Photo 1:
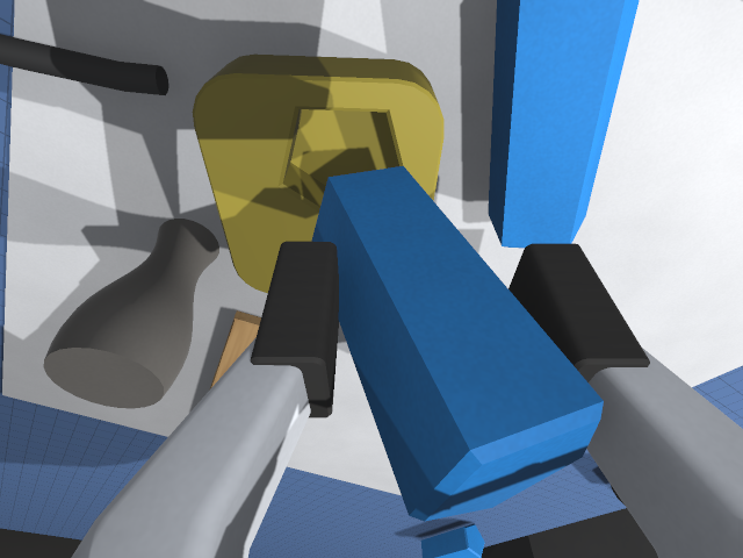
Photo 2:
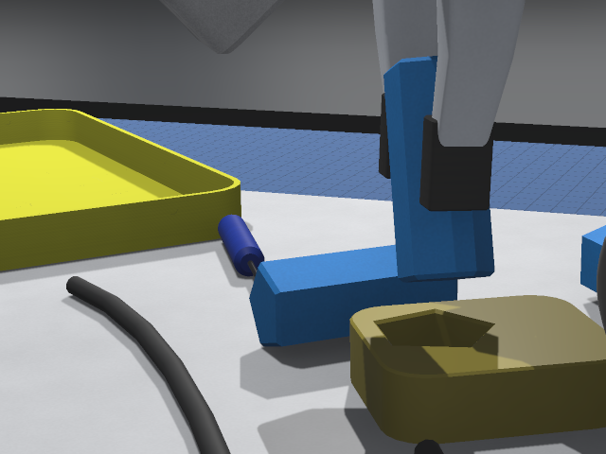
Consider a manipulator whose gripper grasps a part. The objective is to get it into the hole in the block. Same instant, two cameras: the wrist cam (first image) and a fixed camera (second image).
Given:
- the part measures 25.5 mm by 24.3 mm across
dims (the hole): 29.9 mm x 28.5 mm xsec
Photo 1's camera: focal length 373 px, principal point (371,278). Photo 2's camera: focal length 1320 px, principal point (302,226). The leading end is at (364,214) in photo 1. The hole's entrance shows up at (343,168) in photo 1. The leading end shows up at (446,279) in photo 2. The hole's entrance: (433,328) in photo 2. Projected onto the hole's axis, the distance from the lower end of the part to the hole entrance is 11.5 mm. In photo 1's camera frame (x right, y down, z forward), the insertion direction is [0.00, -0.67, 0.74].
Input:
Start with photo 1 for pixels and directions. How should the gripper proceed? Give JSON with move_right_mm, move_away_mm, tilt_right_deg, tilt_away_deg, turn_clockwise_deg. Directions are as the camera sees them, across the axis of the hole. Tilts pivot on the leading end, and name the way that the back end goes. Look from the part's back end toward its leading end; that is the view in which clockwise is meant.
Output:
{"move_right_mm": -5.6, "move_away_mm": -4.6, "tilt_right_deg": -19, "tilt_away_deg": 0, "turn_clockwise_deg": 1}
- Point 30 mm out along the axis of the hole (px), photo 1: (333,246)
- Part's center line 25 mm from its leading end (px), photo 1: (409,290)
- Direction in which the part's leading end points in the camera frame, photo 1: [-0.32, -0.65, 0.68]
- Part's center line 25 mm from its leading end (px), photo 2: (439,183)
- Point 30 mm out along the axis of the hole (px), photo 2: (433,216)
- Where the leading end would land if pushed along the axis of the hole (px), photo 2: (446,321)
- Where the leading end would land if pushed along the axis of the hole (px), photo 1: (365,188)
